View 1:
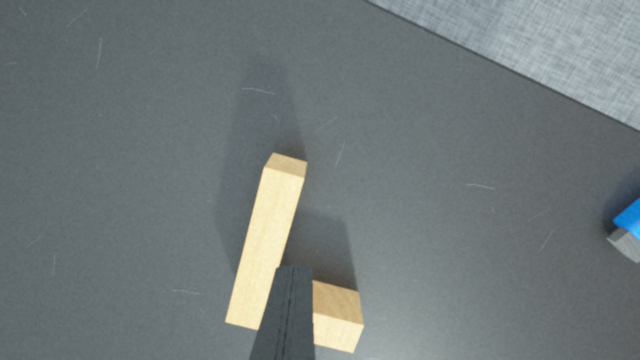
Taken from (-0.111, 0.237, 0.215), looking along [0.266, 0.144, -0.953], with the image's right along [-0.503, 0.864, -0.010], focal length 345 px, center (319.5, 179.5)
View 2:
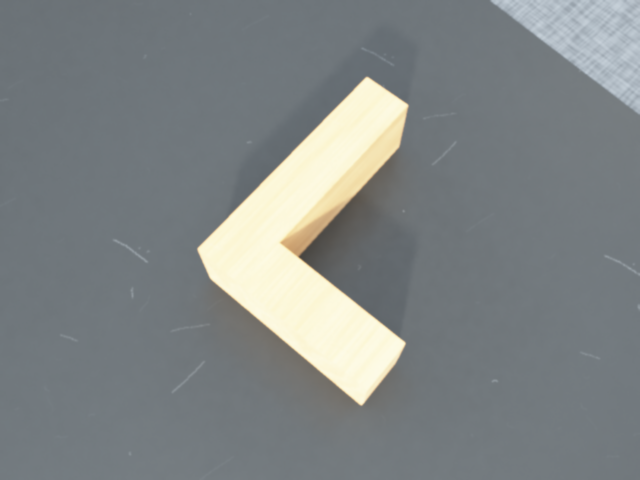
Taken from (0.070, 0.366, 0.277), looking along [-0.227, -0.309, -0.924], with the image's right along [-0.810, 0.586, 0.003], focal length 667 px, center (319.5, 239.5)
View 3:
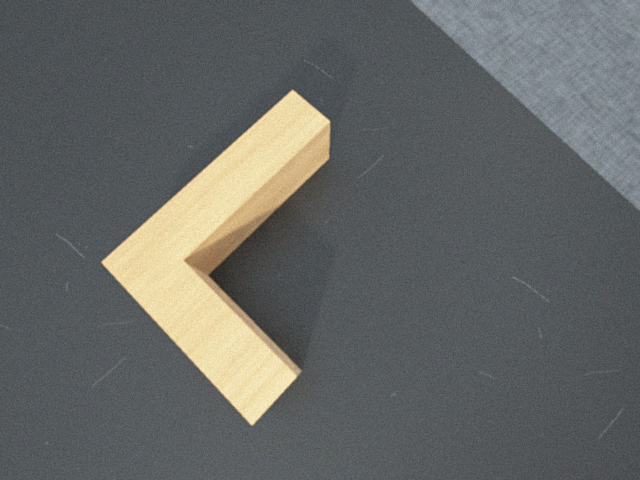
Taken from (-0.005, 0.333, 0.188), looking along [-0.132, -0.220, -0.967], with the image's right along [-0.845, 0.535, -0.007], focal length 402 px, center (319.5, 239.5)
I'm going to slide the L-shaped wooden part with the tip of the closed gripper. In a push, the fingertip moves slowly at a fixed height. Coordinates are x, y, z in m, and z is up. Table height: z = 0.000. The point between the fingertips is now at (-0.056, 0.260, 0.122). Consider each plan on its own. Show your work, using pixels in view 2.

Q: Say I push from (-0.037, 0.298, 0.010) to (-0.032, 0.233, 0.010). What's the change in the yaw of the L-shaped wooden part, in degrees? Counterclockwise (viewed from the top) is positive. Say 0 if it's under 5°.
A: Center of mass: (312, 239)
Path: (424, 224) to (326, 126)
Looking along the push, its line passes 0.044 m right of the center of mass.
Pushing on the right turns it counterclockwise.
Answer: 27

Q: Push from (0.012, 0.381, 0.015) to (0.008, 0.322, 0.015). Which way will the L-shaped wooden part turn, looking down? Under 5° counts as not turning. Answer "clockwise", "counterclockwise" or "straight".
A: Center of mass: (312, 239)
Path: (465, 453) to (376, 324)
Looking along the push, its line passes 0.002 m right of the center of mass.
That leaves almost no lever to turn it.
Answer: straight

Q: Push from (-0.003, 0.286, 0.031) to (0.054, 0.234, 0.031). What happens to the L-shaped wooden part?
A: Center of mass: (312, 239)
Path: (346, 227) to (159, 207)
Looking along the push, its line passes 0.001 m right of the center of mass.
The fingertip meets that side 34° from head-on, so it slides along it, and the force ends up right of the center of mass.
That turns it counterclockwise.
Answer: It slides, and turns counterclockwise by about 15° (seen from above).

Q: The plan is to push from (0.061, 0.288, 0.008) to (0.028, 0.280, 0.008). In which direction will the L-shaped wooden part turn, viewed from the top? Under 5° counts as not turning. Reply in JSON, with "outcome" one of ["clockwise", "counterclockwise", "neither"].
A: Center of mass: (312, 239)
Path: (223, 336) to (278, 276)
Looking along the push, its line passes 0.003 m left of the center of mass.
That leaves almost no lever to turn it.
Answer: {"outcome": "neither"}
